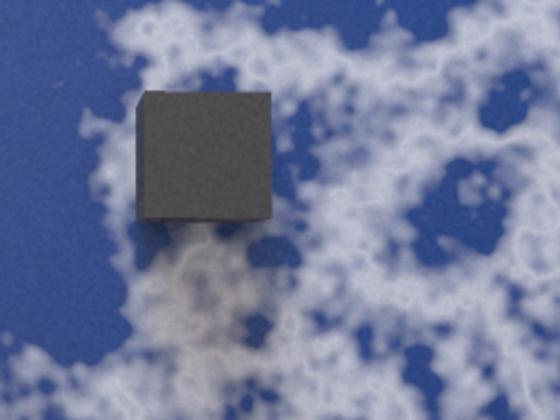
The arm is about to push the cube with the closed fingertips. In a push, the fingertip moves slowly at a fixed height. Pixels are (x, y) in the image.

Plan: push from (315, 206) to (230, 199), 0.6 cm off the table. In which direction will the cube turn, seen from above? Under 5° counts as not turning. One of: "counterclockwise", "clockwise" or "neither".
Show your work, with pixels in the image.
In the image, it goes mostly left.
The center of mass is at (200, 160). Projected to the push's height, it's at (195, 163).
The push's line passes below the center of mass.
Pushing left, below the center of mass, turns it clockwise.
Answer: clockwise
